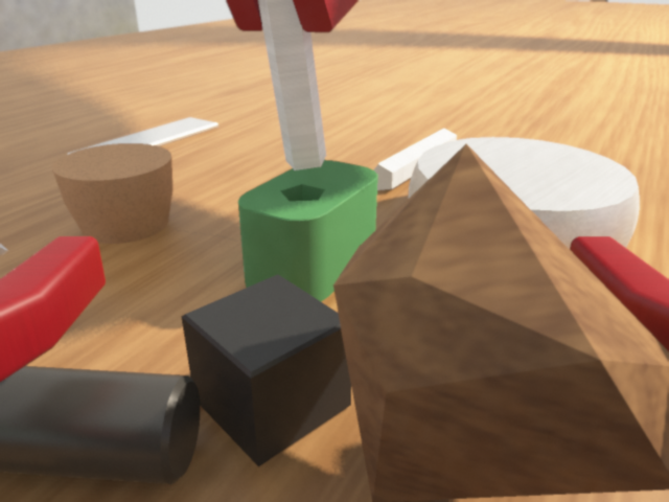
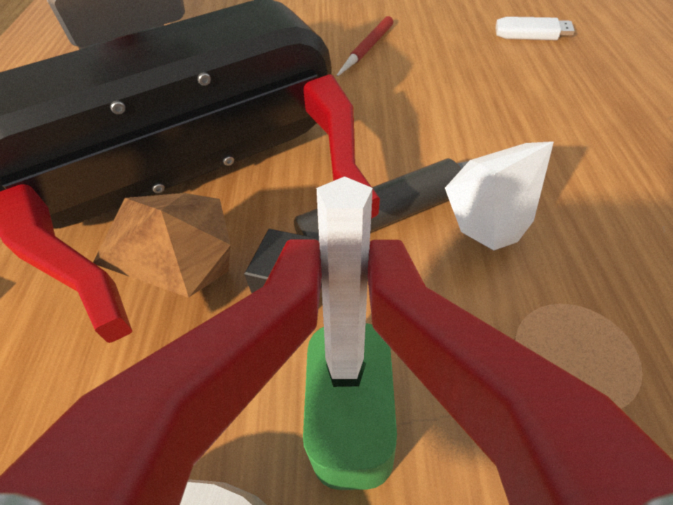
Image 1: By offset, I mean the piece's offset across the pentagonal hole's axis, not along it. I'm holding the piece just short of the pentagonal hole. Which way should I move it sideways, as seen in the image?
Left.

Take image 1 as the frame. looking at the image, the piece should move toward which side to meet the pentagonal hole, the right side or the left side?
the left side

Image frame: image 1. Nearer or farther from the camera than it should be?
farther

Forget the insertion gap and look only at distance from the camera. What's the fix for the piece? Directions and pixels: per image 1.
Move it toward the camera.

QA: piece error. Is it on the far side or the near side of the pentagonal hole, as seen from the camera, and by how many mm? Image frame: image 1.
Far side, 1.6 mm

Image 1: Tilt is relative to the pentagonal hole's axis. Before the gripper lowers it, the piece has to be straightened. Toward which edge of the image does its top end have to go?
Right

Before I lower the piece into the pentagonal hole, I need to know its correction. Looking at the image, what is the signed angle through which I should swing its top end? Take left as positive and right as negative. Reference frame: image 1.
-7°

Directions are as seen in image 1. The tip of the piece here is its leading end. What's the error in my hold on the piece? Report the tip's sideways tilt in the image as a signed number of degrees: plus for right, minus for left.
7°

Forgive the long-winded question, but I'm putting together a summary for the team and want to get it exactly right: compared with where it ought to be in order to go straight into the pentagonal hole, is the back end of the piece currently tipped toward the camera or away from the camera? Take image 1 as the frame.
Toward

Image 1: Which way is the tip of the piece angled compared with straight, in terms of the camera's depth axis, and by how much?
Away from the camera, 5°
